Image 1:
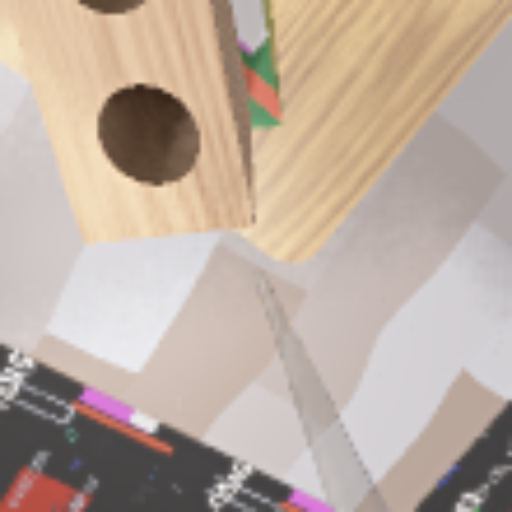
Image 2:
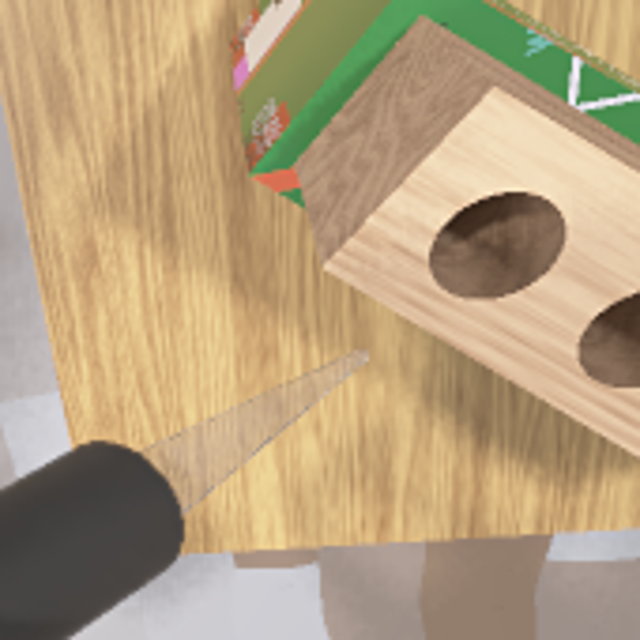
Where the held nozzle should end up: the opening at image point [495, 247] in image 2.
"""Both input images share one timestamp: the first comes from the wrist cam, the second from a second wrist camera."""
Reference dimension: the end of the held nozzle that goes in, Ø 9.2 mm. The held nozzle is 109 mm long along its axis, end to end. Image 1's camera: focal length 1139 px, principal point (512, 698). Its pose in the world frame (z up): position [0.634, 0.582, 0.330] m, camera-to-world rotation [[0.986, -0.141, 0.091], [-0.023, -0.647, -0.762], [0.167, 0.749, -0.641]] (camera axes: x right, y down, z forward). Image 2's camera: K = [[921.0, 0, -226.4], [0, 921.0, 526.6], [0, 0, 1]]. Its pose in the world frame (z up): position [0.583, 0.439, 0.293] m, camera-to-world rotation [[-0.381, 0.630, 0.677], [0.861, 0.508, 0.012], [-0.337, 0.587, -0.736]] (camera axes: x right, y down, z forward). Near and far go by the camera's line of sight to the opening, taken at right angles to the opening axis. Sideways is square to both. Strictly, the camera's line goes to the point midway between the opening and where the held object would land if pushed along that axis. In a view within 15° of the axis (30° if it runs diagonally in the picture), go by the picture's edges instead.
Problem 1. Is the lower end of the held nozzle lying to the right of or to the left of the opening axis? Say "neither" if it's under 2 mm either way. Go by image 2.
left
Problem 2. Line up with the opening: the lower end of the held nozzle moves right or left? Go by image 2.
right
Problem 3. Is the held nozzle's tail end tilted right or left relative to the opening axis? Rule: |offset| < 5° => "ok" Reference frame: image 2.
left
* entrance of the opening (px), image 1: (149, 136)
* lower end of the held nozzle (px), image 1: (259, 274)
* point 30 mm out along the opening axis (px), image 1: (141, 231)
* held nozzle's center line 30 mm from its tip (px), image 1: (332, 450)
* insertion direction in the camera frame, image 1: [-0.17, -0.75, 0.64]
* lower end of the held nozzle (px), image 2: (361, 355)
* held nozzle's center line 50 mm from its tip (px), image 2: (119, 508)
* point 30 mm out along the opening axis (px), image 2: (559, 344)
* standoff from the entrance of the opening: 22.8 mm
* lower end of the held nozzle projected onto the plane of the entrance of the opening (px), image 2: (340, 285)
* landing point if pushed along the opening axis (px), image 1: (255, 202)
